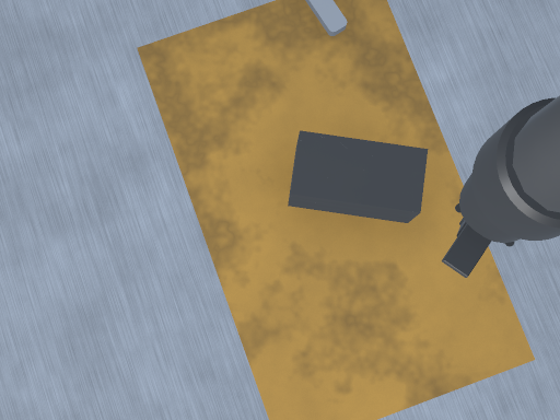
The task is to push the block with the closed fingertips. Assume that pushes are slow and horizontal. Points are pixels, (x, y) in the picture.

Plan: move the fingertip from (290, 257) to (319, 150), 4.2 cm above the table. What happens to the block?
It slides, and turns clockwise by about 45° (seen from above).
